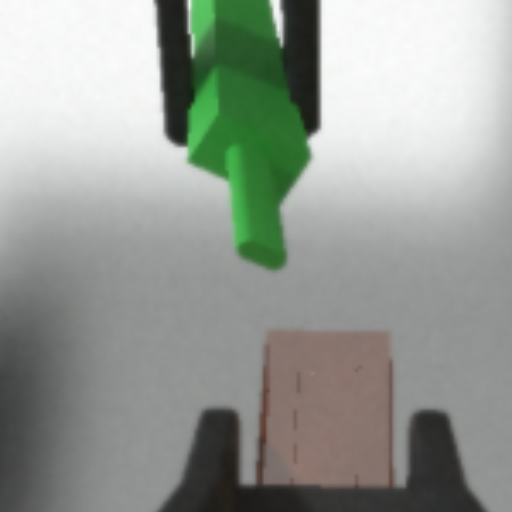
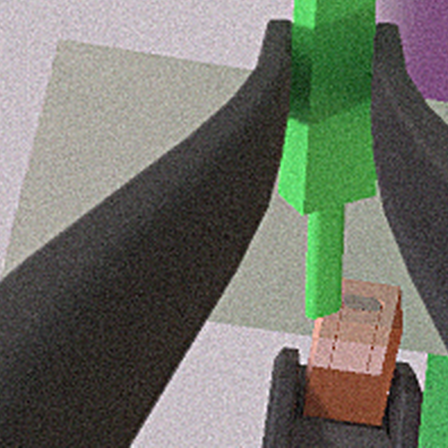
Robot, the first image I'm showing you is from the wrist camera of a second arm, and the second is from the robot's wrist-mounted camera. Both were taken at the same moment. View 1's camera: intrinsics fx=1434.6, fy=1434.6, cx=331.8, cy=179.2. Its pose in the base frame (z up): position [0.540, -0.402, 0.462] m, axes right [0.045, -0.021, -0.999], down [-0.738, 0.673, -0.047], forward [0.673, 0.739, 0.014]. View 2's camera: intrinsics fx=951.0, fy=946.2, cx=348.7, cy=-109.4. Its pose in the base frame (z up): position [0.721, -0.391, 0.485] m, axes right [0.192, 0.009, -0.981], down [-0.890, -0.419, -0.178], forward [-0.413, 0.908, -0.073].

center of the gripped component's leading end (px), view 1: x=261, y=255
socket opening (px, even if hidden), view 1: x=328, y=361
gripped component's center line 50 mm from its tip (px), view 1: x=232, y=11
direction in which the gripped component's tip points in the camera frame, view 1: [0.11, 0.54, -0.84]
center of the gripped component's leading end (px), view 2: x=323, y=311
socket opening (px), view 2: x=362, y=301
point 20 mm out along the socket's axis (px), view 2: x=389, y=181
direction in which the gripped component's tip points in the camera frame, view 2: [-0.04, 0.98, 0.17]
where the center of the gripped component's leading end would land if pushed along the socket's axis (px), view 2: x=316, y=341
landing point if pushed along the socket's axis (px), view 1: x=258, y=295
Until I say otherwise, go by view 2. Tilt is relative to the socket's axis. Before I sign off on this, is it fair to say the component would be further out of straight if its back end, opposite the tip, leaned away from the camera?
Yes
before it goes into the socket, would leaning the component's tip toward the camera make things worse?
yes
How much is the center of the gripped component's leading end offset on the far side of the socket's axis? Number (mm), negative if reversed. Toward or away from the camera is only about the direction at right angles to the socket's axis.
-9.1
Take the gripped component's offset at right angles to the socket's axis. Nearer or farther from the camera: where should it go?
farther
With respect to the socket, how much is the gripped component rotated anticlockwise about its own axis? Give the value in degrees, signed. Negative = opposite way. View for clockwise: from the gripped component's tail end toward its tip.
32
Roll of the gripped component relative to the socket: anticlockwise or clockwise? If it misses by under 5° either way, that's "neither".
anticlockwise
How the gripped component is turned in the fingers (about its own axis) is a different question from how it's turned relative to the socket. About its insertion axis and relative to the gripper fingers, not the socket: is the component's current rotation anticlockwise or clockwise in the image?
anticlockwise
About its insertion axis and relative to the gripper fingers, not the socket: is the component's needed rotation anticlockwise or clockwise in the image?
clockwise
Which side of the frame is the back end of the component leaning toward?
Left
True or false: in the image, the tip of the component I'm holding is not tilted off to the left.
True
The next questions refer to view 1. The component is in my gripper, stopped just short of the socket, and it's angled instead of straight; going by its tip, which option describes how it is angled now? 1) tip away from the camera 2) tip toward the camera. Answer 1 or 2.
2
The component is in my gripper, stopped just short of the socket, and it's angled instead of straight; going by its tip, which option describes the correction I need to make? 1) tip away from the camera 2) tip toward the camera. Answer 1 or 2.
1
